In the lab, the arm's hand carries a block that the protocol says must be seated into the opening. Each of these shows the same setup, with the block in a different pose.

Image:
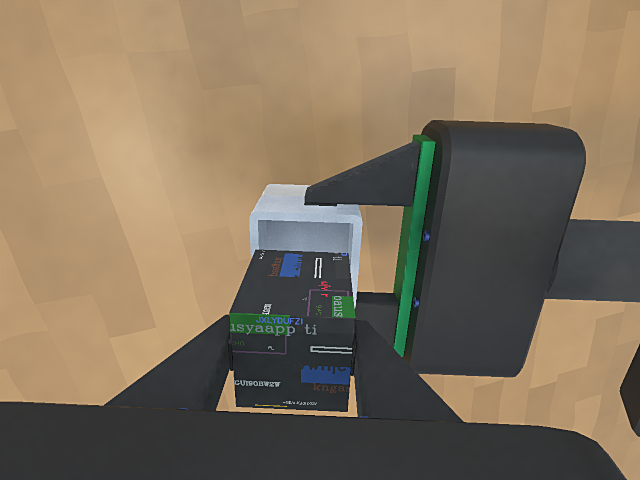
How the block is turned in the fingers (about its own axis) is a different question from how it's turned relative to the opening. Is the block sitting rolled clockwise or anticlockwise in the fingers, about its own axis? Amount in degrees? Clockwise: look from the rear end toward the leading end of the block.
0°
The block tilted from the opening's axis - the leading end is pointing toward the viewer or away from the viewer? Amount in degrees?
0°
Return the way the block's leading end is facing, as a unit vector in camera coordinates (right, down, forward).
[0.03, -0.40, 0.91]

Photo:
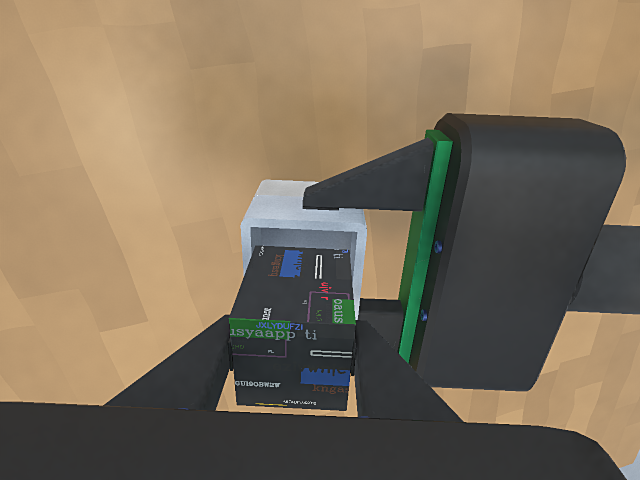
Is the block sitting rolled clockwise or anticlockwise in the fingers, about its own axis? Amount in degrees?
clockwise, 1°
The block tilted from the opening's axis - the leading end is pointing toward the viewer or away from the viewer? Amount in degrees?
0°
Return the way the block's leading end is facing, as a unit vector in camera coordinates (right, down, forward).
[0.03, -0.47, 0.88]

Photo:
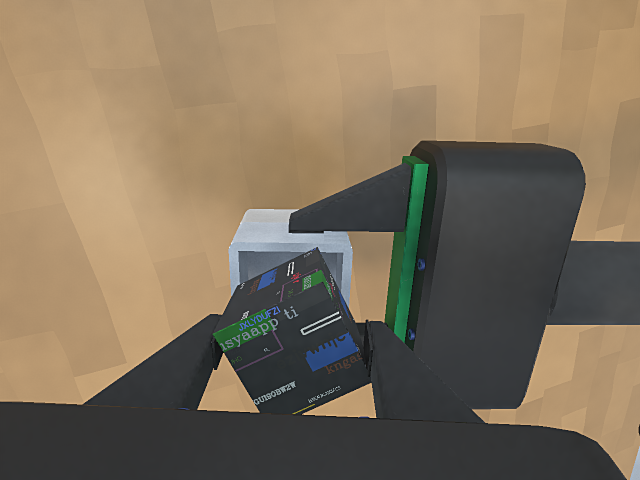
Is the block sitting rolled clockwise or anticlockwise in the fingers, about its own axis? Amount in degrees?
anticlockwise, 28°
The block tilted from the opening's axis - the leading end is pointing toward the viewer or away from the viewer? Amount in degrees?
away, 9°
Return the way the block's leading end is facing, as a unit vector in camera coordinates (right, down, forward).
[-0.03, -0.22, 0.97]

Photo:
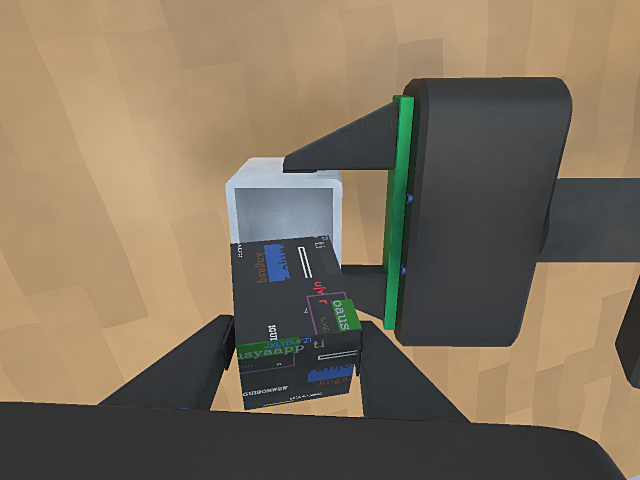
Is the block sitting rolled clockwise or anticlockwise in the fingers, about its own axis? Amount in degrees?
clockwise, 2°
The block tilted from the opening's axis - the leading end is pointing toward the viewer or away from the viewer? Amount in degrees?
toward, 13°
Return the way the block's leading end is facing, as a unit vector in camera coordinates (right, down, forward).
[-0.20, -0.64, 0.74]

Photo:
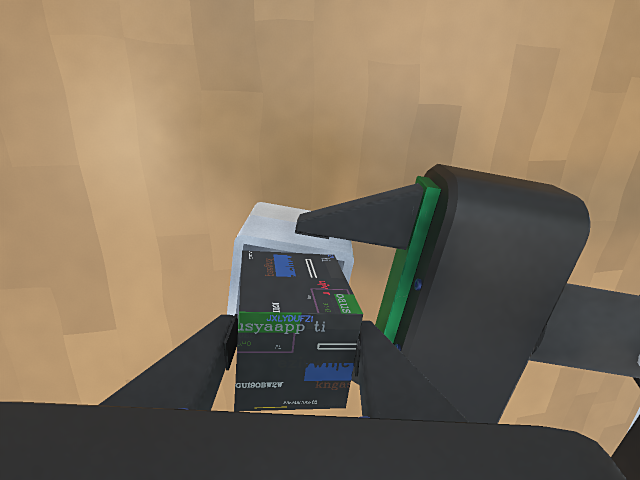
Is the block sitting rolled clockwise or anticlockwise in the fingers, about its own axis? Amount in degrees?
clockwise, 5°
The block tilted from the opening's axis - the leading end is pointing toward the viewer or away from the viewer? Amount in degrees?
away, 3°
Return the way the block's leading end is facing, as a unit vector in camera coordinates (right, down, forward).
[-0.15, -0.38, 0.91]

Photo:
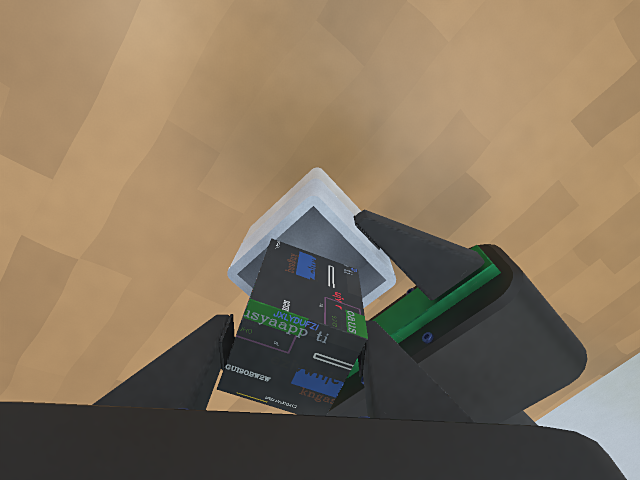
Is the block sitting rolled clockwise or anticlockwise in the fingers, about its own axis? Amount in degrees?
clockwise, 19°
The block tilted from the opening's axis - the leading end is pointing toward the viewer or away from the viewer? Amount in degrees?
0°
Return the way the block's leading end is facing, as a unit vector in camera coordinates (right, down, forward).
[0.03, -0.40, 0.91]

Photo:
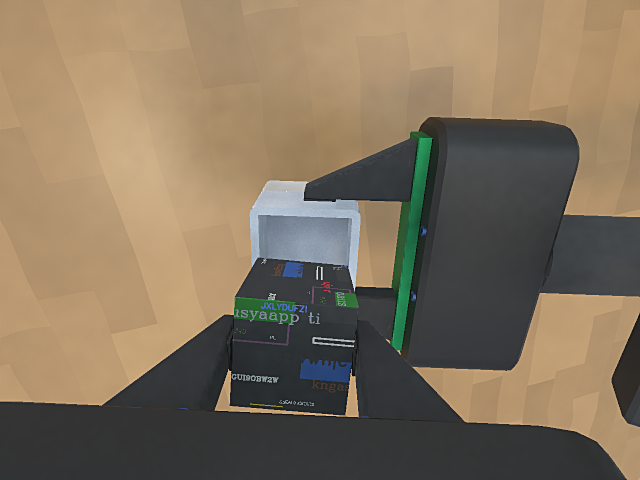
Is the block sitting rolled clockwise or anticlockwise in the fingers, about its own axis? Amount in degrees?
clockwise, 3°
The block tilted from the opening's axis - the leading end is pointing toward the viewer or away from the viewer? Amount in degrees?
away, 11°
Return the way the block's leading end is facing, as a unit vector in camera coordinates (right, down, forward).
[0.01, -0.23, 0.97]
